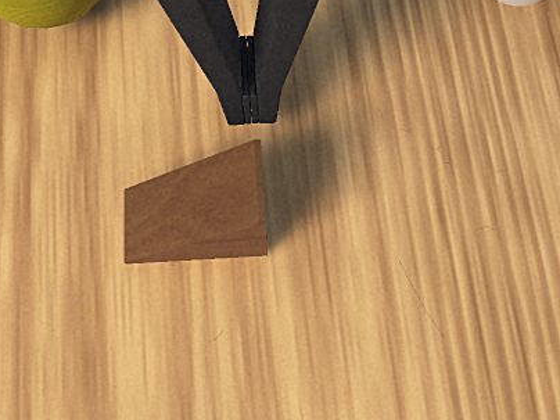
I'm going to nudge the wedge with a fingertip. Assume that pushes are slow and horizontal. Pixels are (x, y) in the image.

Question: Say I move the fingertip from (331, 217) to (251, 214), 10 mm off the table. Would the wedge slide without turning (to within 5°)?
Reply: Yes.
